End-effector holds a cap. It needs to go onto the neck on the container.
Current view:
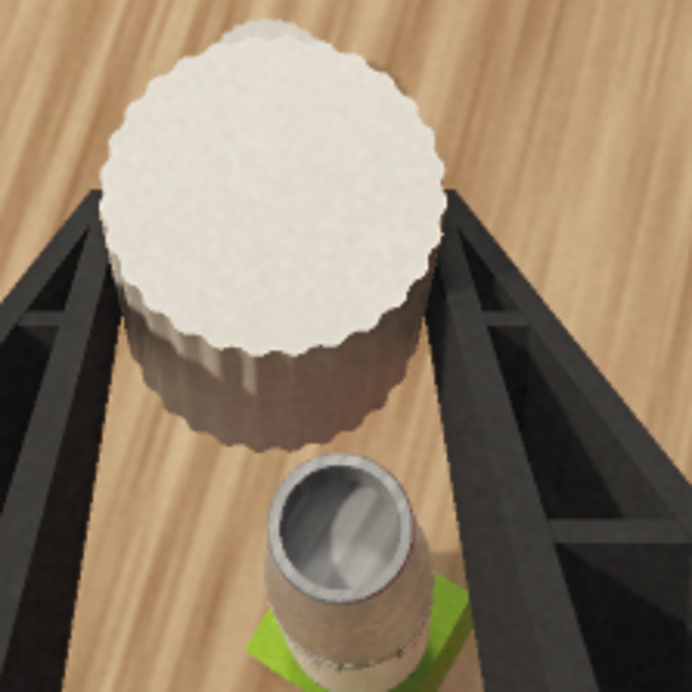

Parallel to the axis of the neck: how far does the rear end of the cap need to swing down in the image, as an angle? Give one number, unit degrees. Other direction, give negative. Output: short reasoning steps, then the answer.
Leading end at [273, 304]
20 mm back along its center line: [273, 198]
If it were straight, that would be at [252, 216]
The difference has a component of 18.2 px up in the image
At about 14.61 px/mm, that's 18.2 / 14.61 = 1.2 mm
Its rear end leans asin(1.2 / 20) = 3° that way, so its leading end points down in the image
Answer: 3
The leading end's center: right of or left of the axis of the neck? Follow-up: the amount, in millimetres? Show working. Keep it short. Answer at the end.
Leading end at [273, 304], neck at [340, 526]
Gap along the axis ≈ 82.5 mm
Pushed straight on, it lands at [320, 507]
Its miss has a component of 19.9 px left
Scale that way ≈ 8.64 px/mm
Offset = 19.9 / 8.64 = 2.3 mm
Answer: left, 2.3 mm
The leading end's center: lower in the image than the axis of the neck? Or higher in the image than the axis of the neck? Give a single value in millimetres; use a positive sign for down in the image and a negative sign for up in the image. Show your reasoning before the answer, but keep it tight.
Leading end at [273, 304], neck at [340, 526]
Gap along the axis ≈ 82.5 mm
Pushed straight on, it lands at [320, 507]
Its miss has a component of 19.2 px up in the image
Scale that way ≈ 8.87 px/mm
Offset = 19.2 / 8.87 = 2.2 mm
Answer: -2.2
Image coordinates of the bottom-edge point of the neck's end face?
[341, 604]
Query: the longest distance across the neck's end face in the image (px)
153 px
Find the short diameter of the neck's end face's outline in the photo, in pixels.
148 px
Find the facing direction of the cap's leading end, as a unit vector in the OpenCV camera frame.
[0.00, 0.50, 0.87]
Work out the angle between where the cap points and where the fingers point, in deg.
45 deg
